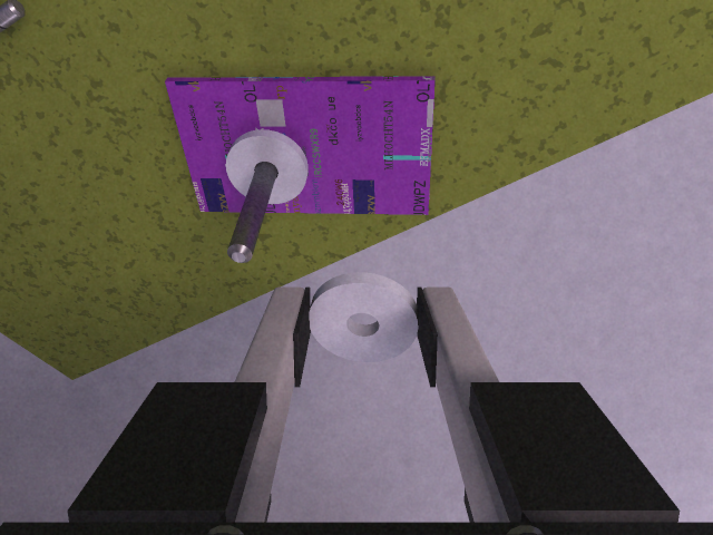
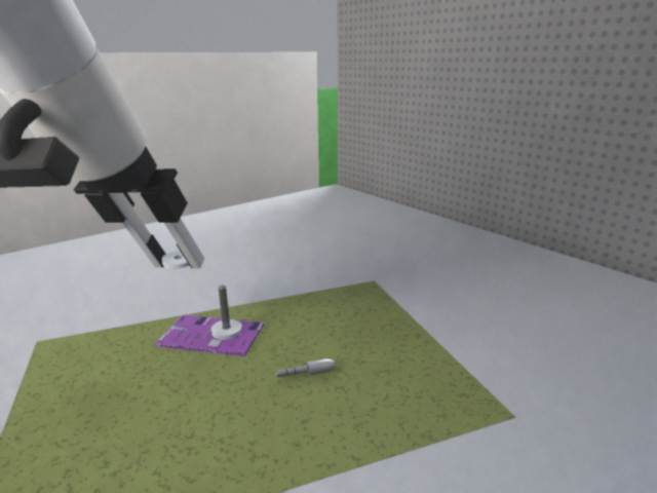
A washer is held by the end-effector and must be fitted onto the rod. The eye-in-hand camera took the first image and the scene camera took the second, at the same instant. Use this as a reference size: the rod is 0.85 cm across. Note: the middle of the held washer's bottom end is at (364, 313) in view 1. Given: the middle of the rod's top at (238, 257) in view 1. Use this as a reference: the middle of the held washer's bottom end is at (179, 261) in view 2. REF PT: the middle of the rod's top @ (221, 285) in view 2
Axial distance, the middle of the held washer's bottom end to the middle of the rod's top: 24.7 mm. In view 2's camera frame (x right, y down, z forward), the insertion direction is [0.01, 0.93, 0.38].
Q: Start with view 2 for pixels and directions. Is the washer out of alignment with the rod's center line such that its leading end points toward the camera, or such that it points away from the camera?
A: Away
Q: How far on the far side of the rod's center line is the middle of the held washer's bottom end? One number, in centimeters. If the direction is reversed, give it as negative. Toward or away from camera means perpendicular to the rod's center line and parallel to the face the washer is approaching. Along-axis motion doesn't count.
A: +1.99
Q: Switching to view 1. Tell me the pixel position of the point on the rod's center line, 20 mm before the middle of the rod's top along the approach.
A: (224, 300)
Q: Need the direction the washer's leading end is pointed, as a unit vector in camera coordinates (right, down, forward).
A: [0.10, -0.63, 0.77]
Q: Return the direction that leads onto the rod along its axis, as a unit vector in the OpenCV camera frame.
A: [0.08, -0.68, 0.73]
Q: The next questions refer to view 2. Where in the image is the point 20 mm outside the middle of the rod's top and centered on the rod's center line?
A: (220, 268)
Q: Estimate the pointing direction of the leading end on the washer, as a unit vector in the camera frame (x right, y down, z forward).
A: [0.00, 0.90, 0.44]
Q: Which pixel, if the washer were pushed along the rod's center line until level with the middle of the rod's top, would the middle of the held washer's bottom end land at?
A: (182, 282)
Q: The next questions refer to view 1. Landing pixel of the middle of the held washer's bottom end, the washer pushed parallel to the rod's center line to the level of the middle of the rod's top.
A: (369, 257)
